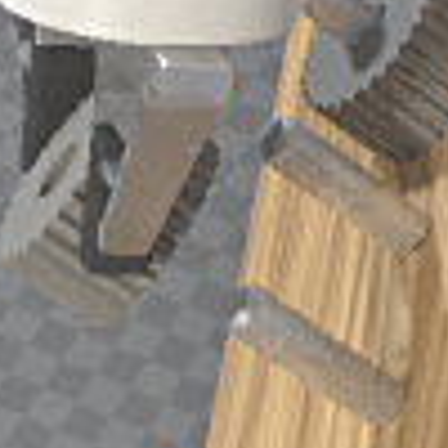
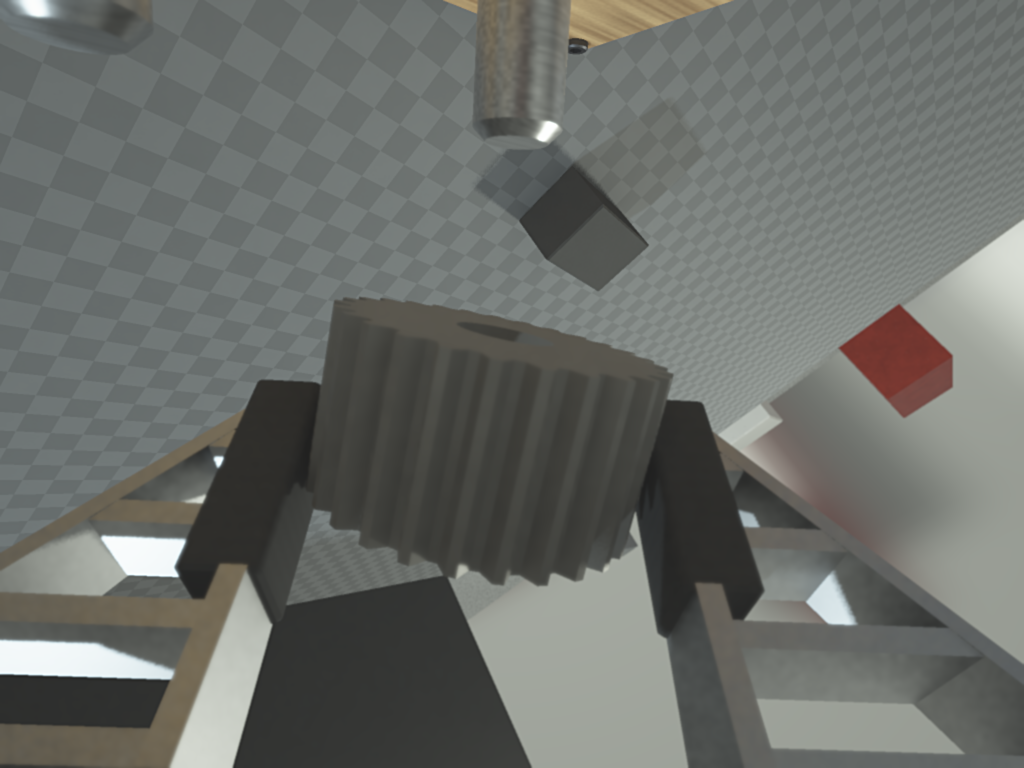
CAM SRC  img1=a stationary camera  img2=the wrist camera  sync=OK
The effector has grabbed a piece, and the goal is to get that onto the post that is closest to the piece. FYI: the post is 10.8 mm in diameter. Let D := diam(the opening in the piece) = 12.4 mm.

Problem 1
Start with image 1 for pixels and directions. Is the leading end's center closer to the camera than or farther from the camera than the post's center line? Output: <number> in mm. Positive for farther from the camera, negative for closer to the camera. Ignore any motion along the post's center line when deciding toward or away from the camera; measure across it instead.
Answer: -0.3

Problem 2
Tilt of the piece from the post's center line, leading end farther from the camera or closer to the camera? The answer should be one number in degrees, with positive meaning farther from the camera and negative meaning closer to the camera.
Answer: -9

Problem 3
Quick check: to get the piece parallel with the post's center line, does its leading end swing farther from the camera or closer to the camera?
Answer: Farther

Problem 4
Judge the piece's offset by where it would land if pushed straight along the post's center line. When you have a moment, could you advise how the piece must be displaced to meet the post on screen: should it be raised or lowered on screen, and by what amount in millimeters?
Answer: Lowered, 2.3 mm

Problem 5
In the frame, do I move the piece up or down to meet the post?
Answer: down
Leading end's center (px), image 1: (153,233)
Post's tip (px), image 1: (235,303)
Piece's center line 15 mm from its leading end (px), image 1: (89,190)
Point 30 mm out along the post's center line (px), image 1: (117,224)
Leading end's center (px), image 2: (505,333)
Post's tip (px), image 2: (516,143)
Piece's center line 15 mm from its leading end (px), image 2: (481,446)
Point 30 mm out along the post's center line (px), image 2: (502,386)
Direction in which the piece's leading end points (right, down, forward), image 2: [0.21, -0.95, -0.21]
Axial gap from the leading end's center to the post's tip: 22.8 mm
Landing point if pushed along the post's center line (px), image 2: (516,138)
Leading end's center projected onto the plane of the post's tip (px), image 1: (243,293)
